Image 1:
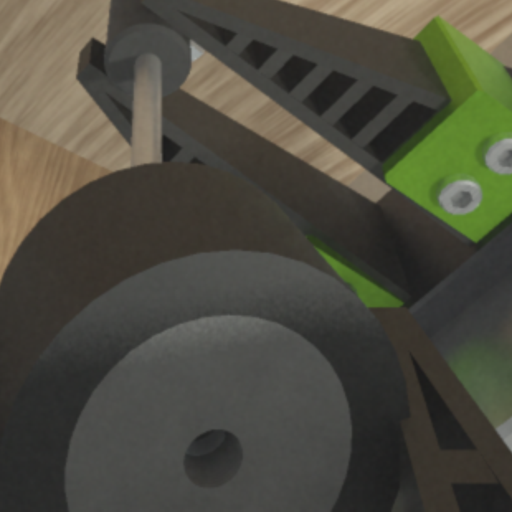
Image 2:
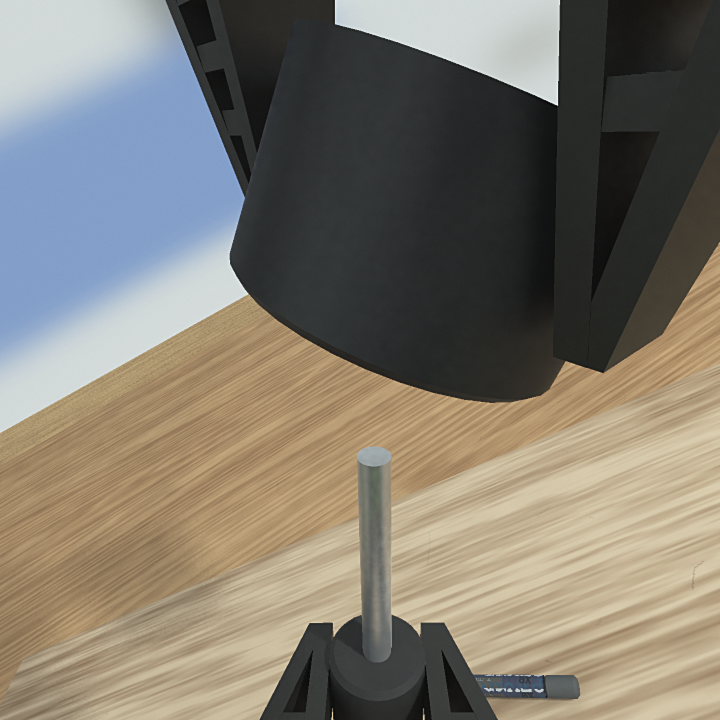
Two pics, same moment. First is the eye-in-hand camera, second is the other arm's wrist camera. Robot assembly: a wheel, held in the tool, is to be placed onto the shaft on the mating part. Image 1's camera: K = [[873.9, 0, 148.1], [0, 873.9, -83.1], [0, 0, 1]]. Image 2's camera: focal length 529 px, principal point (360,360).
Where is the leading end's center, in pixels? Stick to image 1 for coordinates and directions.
(156,320)

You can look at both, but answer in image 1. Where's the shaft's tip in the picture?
(145,211)

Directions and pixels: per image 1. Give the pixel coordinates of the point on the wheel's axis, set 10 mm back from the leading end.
(187,396)

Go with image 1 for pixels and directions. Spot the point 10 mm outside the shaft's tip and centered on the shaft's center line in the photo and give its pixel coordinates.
(143,292)

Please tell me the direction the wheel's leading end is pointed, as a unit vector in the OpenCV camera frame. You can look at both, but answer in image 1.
[-0.21, -0.08, 0.97]

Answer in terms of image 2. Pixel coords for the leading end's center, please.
(391,314)

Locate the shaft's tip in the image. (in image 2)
(374,456)

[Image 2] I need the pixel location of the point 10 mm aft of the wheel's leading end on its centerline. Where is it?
(441,194)

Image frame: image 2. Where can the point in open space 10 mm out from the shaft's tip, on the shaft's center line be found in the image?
(372,357)

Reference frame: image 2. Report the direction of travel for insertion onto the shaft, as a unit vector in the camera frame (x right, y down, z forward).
[0.02, 0.91, 0.41]

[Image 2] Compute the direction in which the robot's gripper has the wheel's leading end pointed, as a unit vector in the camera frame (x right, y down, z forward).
[-0.35, 0.86, 0.38]

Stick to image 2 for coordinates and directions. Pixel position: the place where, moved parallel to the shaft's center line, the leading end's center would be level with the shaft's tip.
(391,457)

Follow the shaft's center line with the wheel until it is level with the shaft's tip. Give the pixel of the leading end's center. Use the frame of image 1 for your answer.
(156,202)

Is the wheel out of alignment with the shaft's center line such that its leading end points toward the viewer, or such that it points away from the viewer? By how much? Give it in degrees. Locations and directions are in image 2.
toward, 1 degree

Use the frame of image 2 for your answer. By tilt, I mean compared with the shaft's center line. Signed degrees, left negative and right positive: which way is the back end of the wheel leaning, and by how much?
+22°

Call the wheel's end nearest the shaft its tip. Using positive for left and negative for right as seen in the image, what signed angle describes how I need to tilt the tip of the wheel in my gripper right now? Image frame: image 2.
-22°
